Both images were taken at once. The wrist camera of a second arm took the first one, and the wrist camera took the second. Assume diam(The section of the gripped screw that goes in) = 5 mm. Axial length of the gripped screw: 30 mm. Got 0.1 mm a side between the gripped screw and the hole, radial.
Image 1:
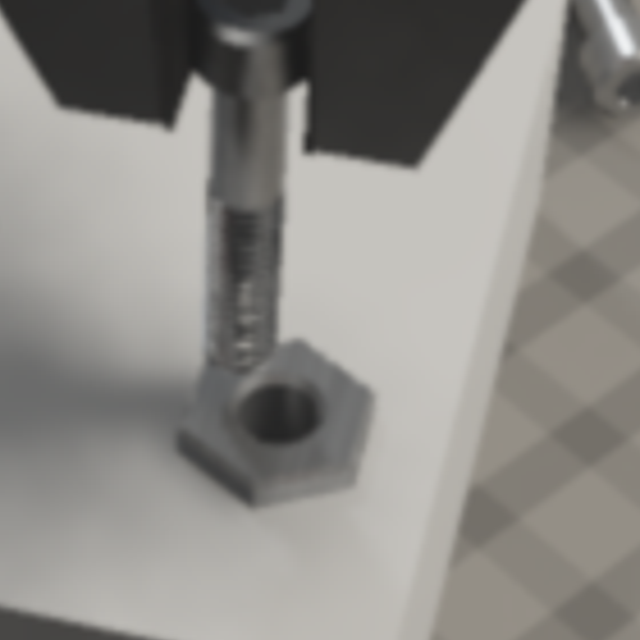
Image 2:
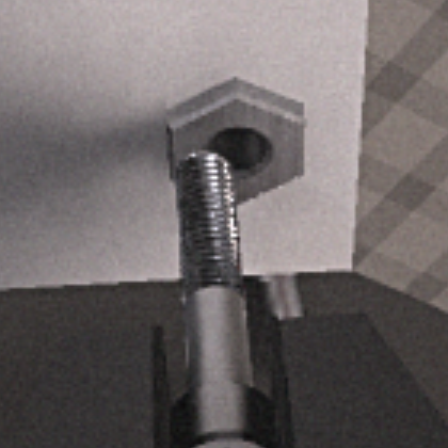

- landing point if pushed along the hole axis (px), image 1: (237, 384)
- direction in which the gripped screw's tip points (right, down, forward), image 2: [-0.02, -0.77, 0.64]
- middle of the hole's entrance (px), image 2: (237, 153)
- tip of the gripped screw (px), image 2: (203, 172)
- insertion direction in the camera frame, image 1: [-0.06, 0.73, 0.68]
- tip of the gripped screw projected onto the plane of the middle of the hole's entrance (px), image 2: (201, 144)
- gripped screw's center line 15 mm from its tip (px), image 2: (213, 305)
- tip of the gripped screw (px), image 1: (238, 348)
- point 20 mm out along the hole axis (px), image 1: (291, 190)

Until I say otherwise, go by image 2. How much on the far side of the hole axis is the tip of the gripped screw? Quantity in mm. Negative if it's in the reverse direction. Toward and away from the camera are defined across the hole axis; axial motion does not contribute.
-1

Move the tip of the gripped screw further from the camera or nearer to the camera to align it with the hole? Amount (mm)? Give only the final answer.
further, 1 mm
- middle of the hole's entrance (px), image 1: (278, 408)
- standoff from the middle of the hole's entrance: 3 mm

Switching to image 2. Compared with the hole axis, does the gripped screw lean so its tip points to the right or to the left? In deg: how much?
0°

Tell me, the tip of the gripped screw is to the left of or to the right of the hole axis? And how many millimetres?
left, 3 mm

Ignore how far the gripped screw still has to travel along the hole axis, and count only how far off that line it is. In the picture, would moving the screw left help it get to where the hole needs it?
No
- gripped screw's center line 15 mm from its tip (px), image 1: (246, 183)
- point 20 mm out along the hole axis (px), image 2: (254, 329)
